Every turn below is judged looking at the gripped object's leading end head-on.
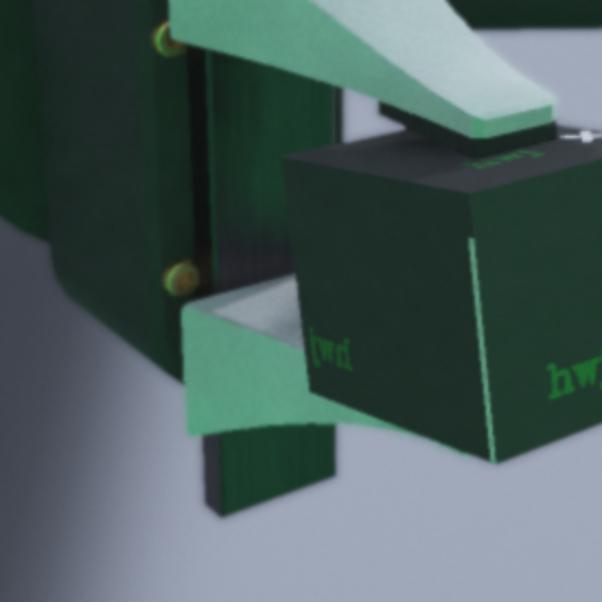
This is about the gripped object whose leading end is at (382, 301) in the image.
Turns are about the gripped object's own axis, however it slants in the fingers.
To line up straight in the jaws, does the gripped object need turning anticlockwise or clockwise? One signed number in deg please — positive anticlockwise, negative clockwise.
-10.8
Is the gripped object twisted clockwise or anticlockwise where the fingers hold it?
anticlockwise
